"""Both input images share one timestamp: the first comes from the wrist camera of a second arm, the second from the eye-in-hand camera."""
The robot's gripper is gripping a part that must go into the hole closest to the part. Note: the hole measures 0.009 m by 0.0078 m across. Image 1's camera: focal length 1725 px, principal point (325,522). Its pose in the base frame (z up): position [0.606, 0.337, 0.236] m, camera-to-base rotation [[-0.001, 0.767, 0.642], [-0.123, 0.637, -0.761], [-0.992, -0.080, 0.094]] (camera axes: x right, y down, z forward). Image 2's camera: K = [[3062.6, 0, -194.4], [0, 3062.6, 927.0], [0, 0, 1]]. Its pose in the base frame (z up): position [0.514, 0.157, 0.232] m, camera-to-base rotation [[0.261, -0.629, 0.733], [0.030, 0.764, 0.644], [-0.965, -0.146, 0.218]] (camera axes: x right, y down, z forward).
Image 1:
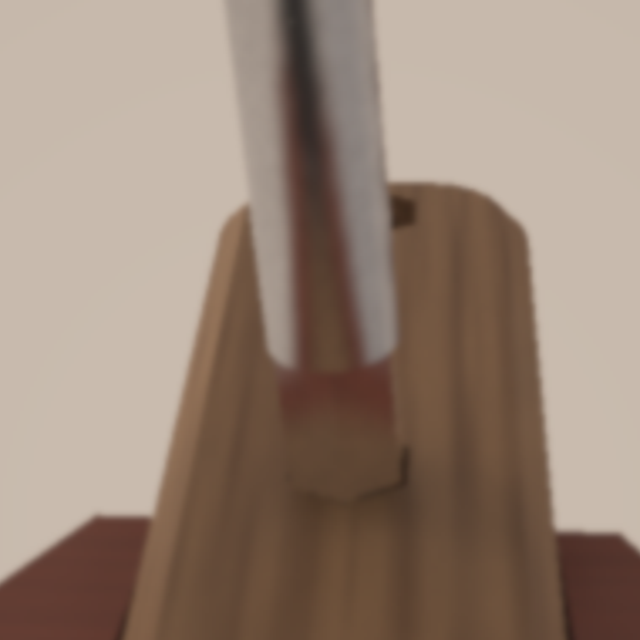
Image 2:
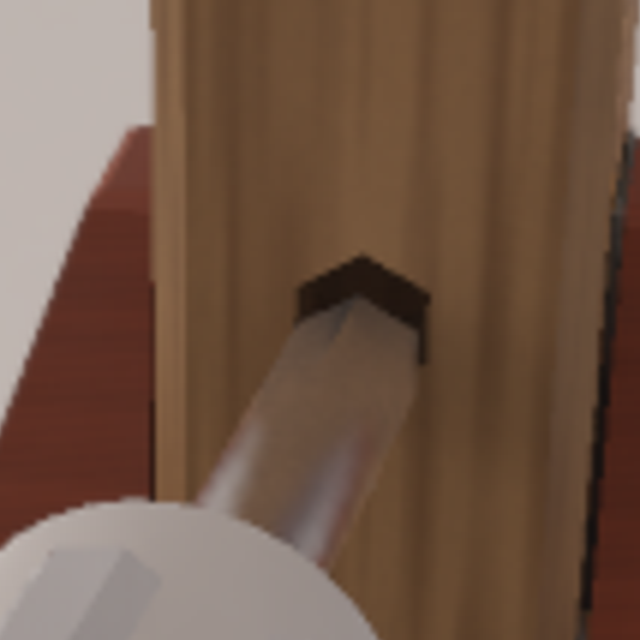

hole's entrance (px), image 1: (349,463)
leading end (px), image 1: (347,472)
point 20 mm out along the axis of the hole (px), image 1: (353,182)
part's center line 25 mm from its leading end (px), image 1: (309,108)
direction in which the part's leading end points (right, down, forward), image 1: [0.09, 0.81, 0.58]
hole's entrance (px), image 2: (360,325)
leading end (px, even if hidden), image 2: (358,356)
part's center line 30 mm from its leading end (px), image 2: (227,601)
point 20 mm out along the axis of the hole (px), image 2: (313,480)
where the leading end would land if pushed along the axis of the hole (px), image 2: (359,353)
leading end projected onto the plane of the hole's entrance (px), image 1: (347,478)
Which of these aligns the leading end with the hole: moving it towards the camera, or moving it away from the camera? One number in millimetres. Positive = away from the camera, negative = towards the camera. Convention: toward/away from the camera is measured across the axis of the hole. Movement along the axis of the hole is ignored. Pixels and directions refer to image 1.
+1.7
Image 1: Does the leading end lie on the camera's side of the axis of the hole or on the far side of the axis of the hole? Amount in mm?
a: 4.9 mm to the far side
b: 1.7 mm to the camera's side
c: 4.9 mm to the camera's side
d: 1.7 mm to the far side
b
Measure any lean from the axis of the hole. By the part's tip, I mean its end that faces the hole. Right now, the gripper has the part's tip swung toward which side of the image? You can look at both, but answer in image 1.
Right
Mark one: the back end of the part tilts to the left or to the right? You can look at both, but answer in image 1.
left
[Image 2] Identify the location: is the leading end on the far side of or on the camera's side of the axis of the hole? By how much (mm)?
far side, 1.7 mm
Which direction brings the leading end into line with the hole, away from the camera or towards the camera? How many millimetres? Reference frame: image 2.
towards, 1.7 mm
